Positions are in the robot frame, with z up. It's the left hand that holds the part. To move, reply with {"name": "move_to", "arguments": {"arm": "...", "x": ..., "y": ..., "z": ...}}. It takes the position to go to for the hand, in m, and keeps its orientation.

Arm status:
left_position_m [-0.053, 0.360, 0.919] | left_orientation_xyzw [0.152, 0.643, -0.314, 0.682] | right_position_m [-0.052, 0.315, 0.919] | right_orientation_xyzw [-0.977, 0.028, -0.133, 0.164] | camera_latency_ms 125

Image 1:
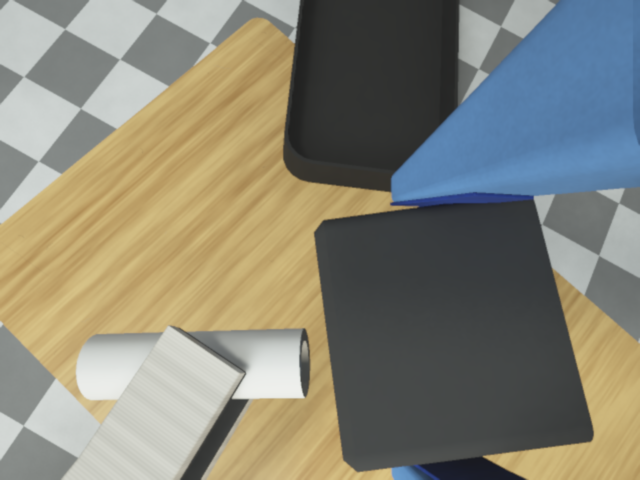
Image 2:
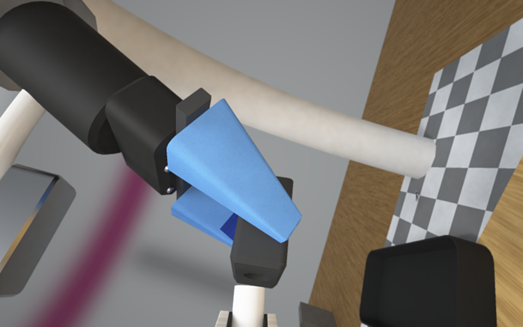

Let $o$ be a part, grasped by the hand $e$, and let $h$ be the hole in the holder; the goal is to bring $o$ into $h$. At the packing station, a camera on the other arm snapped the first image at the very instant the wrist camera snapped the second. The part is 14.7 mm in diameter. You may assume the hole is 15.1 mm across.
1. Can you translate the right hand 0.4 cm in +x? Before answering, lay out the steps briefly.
Now at [-0.052, 0.315, 0.919]
Move by [0.004, 0.000, 0.000]
x: -0.052 + 0.004 = -0.048
y: 0.315 + 0.000 = 0.315
z: 0.919 + 0.000 = 0.919
So: {"name": "move_to", "arguments": {"arm": "right", "x": -0.048, "y": 0.315, "z": 0.919}}
